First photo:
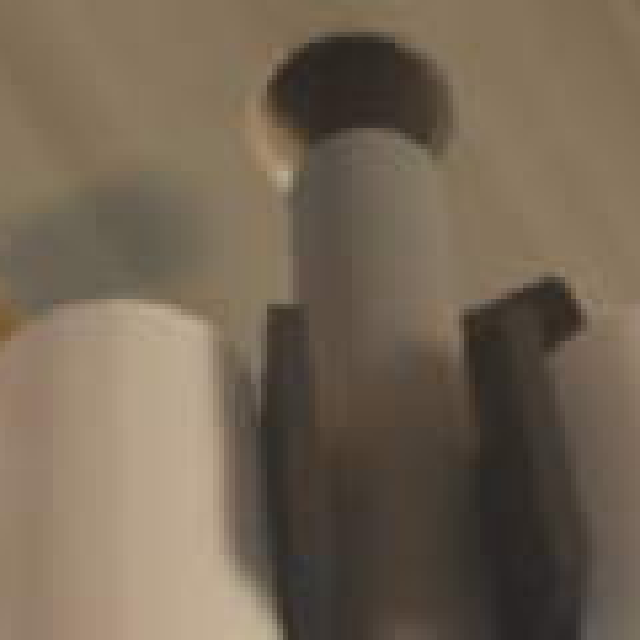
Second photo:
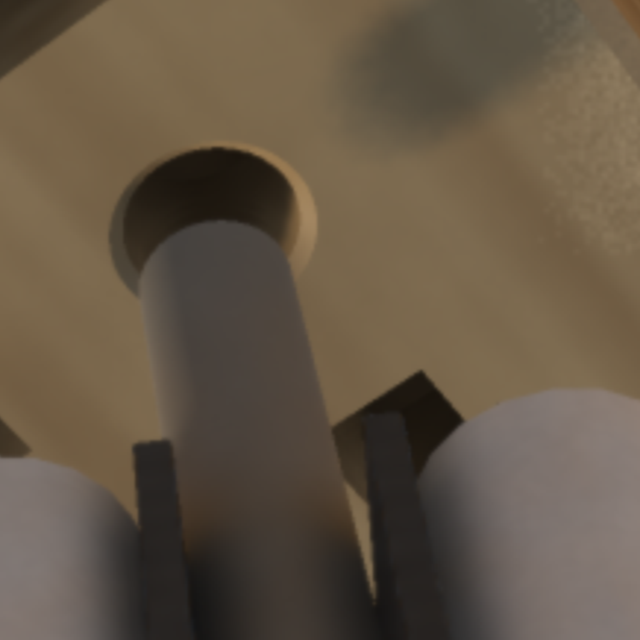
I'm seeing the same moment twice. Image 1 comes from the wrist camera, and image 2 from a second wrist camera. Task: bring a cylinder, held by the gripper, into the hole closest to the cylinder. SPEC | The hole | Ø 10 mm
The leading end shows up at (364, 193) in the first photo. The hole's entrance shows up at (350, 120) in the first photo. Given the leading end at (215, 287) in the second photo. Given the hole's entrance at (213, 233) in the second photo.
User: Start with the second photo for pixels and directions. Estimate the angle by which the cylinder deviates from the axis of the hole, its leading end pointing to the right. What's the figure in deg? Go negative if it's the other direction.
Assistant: 0
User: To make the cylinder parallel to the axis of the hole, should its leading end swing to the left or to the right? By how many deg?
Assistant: 0°
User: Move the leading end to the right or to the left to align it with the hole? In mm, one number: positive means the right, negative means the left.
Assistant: 0
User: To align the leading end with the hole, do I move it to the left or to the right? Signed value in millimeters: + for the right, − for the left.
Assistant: 0
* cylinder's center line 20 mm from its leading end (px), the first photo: (385, 417)
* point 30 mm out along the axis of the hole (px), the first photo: (379, 448)
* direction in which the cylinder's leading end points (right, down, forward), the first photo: [0.04, -0.60, 0.80]
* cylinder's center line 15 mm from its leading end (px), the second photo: (248, 448)
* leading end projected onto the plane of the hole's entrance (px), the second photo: (202, 224)
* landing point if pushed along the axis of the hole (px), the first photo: (358, 130)
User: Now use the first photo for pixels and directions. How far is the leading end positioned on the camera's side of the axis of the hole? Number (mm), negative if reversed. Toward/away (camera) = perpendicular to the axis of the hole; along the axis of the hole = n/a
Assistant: -1
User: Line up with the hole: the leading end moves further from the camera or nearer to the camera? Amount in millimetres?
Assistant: 1 mm nearer
